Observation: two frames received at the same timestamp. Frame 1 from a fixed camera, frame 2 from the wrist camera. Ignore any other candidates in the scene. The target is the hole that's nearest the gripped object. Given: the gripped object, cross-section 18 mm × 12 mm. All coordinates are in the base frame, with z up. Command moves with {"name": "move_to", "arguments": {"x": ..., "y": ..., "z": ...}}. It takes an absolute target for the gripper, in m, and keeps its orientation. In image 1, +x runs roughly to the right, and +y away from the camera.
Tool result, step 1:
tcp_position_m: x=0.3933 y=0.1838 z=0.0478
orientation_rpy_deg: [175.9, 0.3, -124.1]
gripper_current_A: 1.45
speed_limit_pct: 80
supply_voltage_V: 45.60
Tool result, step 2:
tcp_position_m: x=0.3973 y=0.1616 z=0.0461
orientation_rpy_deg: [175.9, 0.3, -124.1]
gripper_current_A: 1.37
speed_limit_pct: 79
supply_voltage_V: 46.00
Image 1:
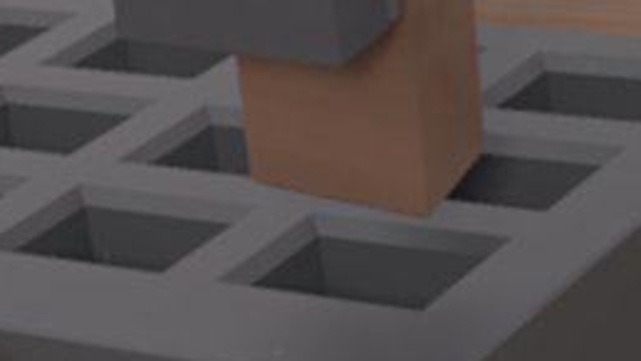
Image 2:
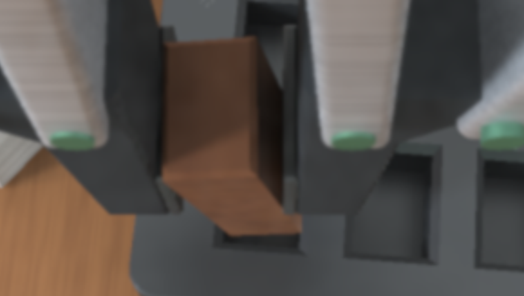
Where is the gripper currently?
x=0.3973 y=0.1616 z=0.0461
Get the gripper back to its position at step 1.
{"name": "move_to", "arguments": {"x": 0.3933, "y": 0.1838, "z": 0.0478}}
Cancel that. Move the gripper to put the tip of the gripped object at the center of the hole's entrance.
{"name": "move_to", "arguments": {"x": 0.3958, "y": 0.1623, "z": 0.0372}}
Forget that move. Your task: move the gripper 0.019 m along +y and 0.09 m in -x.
{"name": "move_to", "arguments": {"x": 0.3073, "y": 0.1806, "z": 0.0461}}
